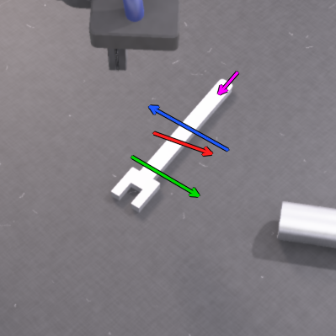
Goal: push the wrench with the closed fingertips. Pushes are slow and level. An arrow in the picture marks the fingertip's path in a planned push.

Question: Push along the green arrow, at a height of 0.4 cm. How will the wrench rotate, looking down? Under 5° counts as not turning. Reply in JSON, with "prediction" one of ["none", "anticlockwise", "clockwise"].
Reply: {"prediction": "anticlockwise"}
